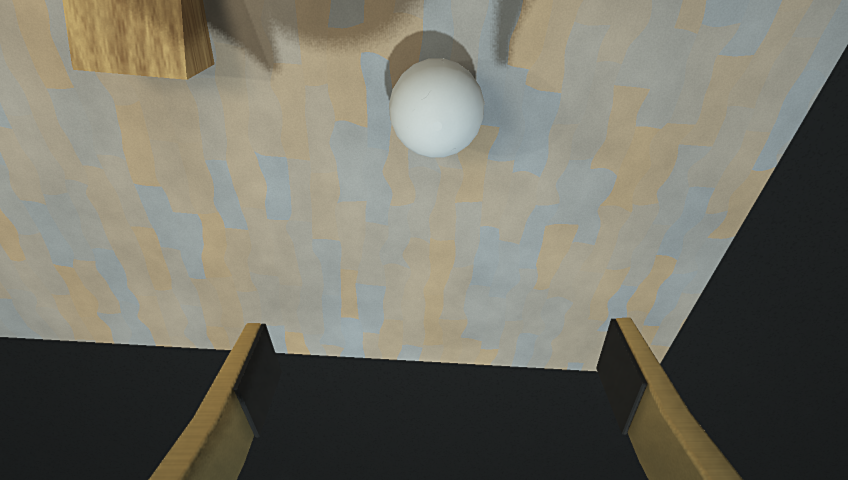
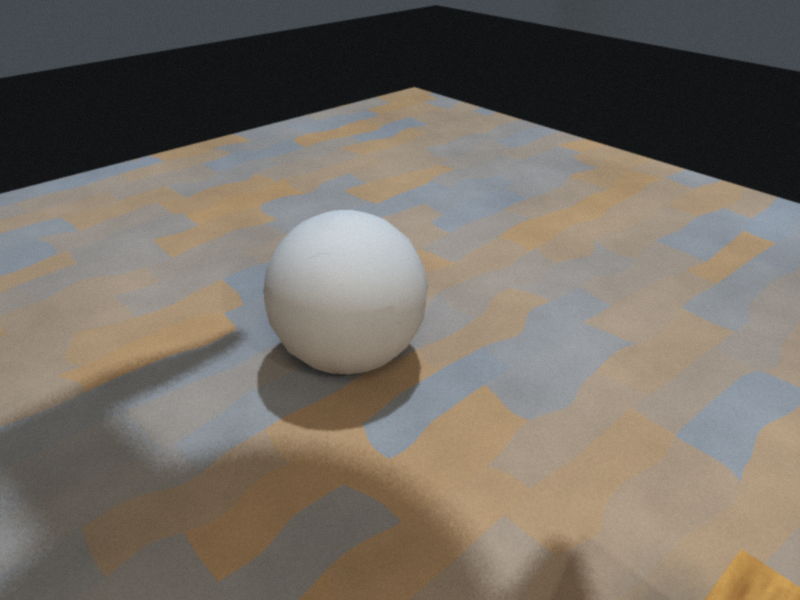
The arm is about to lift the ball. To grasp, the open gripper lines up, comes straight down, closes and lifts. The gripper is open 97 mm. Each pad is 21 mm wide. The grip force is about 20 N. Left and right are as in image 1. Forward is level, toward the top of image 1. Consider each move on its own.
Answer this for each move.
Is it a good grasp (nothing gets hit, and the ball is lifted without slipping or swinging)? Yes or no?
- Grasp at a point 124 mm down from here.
No
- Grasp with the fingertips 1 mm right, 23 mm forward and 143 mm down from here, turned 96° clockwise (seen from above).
Yes
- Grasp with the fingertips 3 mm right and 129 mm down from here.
No
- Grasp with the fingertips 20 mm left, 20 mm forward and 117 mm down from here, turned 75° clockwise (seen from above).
No
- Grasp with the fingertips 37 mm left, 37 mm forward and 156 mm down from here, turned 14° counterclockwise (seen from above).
No
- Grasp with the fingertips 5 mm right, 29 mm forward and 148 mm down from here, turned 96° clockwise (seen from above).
Yes
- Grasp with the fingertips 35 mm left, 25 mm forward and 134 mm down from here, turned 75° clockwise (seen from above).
No
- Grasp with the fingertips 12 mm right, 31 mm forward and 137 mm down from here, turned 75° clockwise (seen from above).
Yes
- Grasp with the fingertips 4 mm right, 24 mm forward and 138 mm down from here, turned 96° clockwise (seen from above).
Yes
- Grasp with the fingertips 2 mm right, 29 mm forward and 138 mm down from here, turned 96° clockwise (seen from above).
Yes
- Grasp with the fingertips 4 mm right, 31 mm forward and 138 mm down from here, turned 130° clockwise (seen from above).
Yes
